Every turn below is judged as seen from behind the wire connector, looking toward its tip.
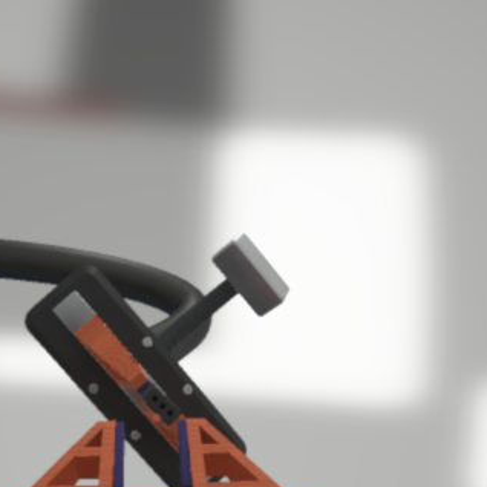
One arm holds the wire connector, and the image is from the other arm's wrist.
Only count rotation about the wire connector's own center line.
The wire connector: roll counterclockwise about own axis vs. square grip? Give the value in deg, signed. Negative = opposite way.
-6
